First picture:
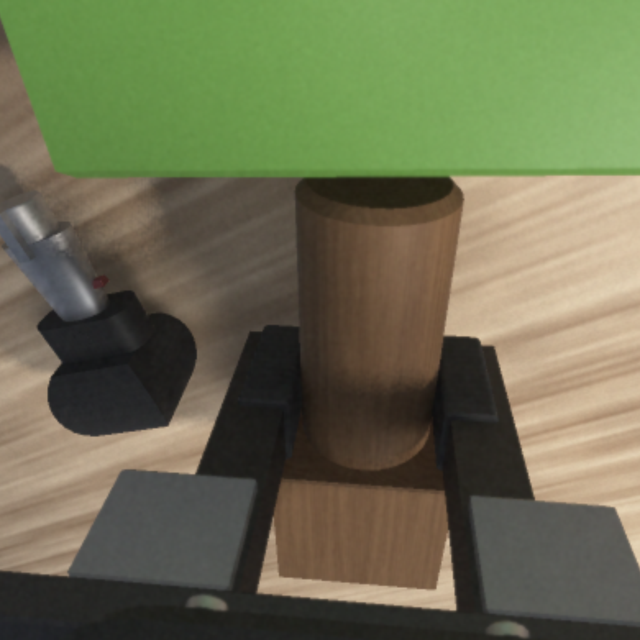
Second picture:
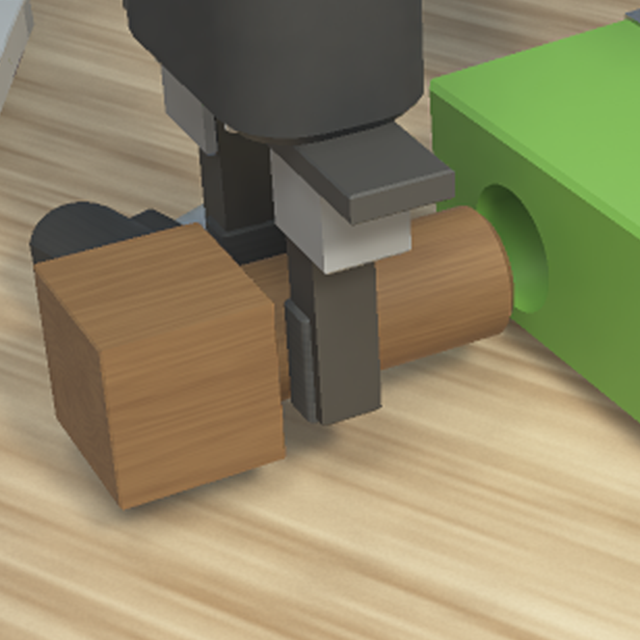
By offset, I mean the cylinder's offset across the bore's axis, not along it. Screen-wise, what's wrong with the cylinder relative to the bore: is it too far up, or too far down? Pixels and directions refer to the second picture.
It's too far down on the screen.
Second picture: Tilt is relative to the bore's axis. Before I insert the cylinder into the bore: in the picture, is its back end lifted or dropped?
Lifted
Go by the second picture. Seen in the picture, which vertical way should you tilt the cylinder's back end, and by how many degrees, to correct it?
Down, 3°
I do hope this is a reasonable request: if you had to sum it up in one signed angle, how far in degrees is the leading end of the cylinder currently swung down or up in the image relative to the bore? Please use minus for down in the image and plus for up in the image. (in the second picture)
-3°
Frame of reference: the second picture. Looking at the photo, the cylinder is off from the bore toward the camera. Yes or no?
Yes
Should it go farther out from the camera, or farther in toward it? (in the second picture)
Farther out from the camera, 5.2 mm.
